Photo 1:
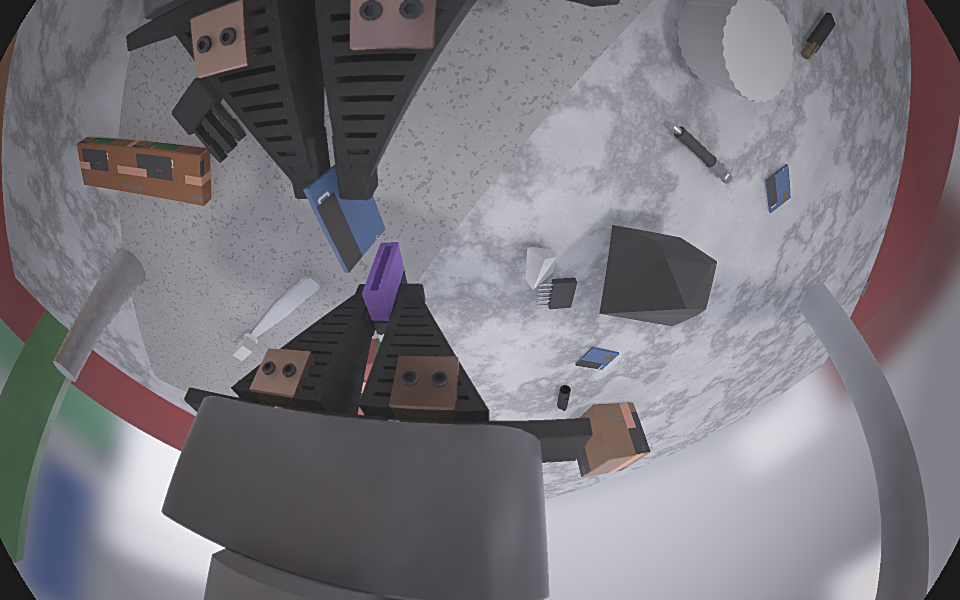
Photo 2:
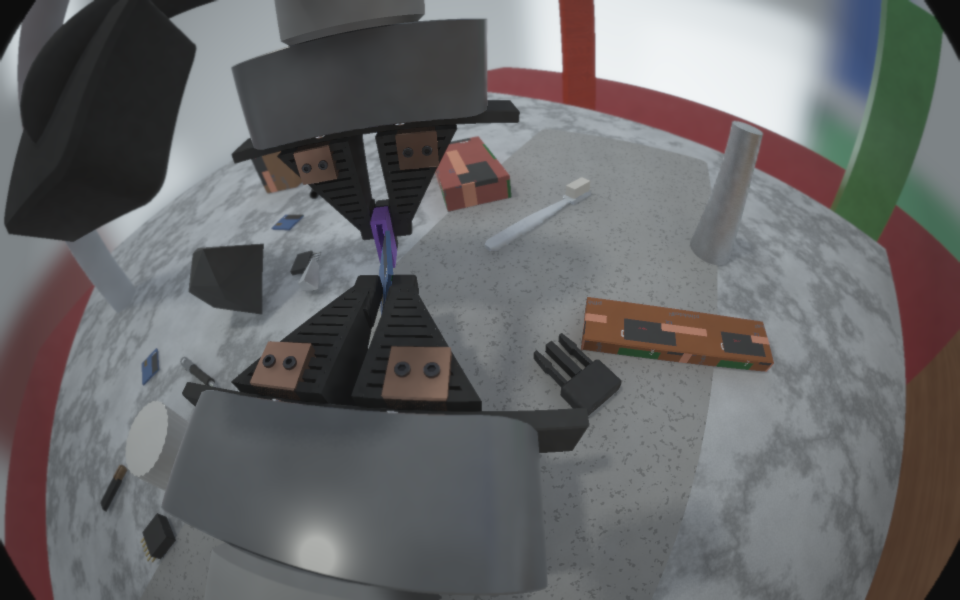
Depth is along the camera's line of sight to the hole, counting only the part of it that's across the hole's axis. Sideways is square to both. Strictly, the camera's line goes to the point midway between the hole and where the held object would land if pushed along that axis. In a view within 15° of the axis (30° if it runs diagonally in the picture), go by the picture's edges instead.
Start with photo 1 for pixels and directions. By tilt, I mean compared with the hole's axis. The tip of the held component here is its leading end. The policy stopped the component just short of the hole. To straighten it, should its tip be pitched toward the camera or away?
Its tip should be pitched away from the camera.

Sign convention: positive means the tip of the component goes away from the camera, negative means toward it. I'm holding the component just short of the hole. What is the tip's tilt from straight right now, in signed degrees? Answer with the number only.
-3

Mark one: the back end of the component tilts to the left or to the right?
left

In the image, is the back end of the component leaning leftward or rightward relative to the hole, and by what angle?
Leftward, 7°

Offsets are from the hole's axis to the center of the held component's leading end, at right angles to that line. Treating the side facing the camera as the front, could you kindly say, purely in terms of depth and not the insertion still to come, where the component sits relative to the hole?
In front of it

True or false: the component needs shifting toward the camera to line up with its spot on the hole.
False

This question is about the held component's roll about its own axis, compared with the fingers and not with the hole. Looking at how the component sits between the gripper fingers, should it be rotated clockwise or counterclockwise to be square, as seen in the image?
Counterclockwise

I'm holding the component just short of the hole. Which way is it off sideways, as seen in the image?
Left.

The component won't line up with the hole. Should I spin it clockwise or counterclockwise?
Spin it 18° counterclockwise.
